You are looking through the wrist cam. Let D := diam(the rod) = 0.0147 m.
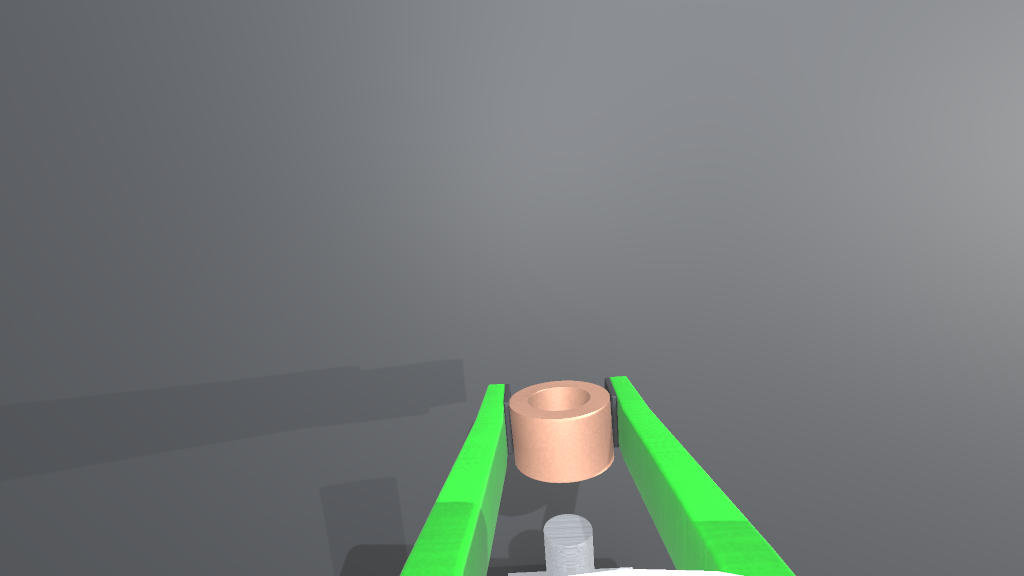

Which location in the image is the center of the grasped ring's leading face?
(564, 457)

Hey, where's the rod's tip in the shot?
(567, 529)

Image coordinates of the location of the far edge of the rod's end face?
(567, 514)

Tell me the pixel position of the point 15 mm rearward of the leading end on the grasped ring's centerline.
(559, 409)

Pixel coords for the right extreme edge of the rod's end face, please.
(592, 528)

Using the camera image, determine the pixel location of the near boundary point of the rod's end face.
(568, 545)

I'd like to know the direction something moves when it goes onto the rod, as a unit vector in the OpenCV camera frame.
[0.08, 0.97, 0.23]

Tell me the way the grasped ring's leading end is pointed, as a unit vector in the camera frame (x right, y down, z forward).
[0.10, 0.98, 0.18]

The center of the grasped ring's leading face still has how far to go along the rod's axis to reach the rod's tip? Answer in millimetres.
23.5 mm

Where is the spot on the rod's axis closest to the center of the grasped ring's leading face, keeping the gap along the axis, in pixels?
(563, 459)

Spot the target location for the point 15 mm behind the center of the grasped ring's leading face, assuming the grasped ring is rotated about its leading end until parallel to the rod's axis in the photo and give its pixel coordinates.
(561, 410)

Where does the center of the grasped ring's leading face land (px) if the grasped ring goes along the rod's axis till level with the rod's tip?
(568, 527)

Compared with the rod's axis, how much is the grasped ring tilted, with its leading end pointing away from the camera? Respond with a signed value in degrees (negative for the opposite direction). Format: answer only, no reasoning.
-3

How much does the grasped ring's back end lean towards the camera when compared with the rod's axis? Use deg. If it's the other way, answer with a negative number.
-3

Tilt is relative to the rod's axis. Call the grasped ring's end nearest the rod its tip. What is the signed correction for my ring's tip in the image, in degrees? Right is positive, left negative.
-2°

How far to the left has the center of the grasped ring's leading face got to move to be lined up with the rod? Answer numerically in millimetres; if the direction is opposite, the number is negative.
0.2

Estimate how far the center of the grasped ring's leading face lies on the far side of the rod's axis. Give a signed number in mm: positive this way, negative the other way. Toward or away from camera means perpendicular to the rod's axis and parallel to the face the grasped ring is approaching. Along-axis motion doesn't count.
0.9

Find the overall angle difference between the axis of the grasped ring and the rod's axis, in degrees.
3°
